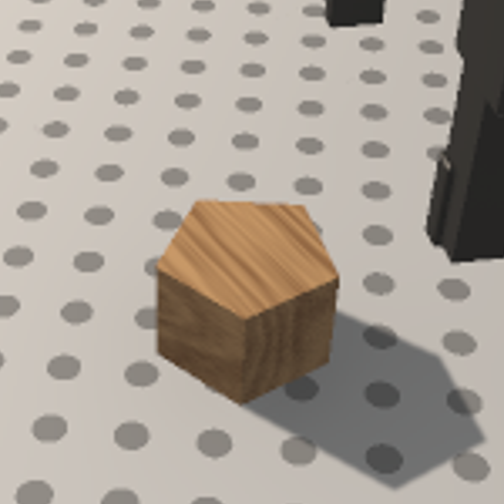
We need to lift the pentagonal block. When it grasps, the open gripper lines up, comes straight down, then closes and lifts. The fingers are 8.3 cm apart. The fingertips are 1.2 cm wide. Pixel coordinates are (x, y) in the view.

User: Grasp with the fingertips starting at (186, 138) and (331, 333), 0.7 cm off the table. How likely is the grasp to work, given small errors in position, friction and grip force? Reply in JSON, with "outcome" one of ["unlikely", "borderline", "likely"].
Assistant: {"outcome": "unlikely"}
